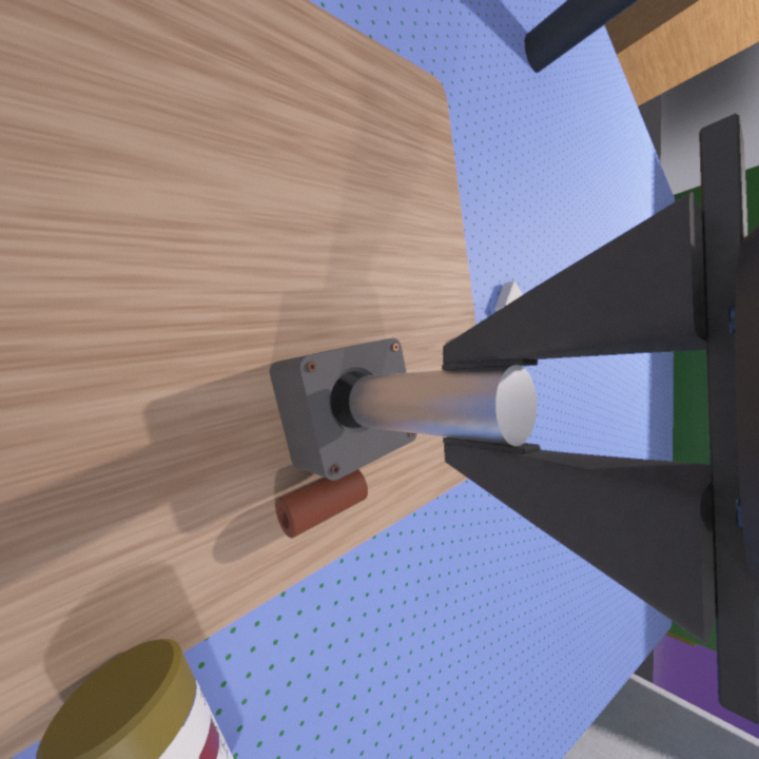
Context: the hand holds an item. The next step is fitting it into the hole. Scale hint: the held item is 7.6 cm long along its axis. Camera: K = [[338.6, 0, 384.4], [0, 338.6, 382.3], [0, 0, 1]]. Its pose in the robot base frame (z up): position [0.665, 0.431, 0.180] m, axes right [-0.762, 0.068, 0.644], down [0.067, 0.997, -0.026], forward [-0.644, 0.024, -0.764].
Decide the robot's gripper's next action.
It's lined up and straight, so slide it straight in.

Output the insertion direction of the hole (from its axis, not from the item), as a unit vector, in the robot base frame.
[0.00, 0.00, -1.00]

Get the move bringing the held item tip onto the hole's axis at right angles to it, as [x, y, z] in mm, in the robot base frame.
[-0.4, -0.5, 0.0]
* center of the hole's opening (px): (357, 399)
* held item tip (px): (371, 401)
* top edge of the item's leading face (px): (371, 375)
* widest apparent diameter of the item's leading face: 52 px
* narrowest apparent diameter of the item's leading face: 41 px
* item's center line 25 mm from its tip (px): (406, 402)
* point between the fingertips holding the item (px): (450, 403)
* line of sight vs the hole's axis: 36°
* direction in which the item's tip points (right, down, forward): [-0.64, 0.03, 0.76]
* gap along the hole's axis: 12 mm
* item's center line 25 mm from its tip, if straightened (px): (406, 402)
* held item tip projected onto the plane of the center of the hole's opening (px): (356, 401)
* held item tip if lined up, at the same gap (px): (371, 400)
